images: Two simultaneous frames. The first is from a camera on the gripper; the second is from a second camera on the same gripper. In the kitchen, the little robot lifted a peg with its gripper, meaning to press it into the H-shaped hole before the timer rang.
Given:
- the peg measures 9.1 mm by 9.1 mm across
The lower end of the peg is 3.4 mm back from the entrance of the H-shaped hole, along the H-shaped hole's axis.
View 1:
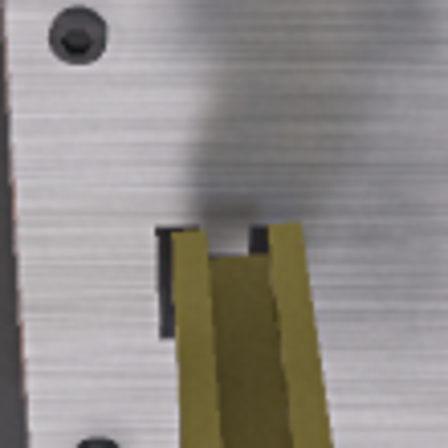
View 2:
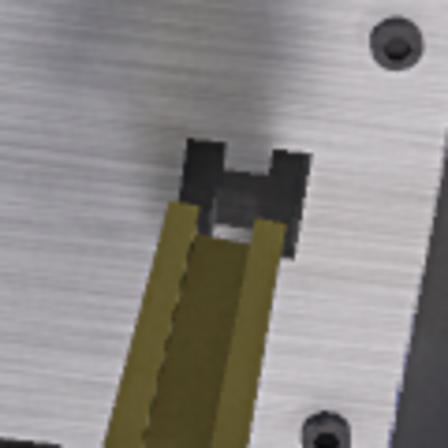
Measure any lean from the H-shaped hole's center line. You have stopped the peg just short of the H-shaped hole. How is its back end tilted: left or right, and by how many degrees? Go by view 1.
Right, 7°

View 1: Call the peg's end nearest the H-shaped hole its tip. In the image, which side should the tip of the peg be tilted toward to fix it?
Right

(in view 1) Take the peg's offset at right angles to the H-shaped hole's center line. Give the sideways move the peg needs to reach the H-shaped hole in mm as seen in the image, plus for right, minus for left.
-1 mm

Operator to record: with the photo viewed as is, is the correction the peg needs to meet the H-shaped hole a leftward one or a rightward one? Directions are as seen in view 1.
Leftward

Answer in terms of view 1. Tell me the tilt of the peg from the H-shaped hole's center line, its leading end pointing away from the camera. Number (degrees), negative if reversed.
2
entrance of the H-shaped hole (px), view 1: [224, 283]
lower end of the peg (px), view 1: [237, 278]
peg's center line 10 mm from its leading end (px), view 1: [246, 374]
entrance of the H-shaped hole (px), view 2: [241, 200]
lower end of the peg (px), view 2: [220, 258]
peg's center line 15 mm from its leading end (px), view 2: [191, 393]
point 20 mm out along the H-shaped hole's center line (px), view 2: [241, 377]
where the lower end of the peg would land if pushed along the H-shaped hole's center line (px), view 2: [220, 231]
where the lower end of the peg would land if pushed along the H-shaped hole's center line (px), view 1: [240, 247]
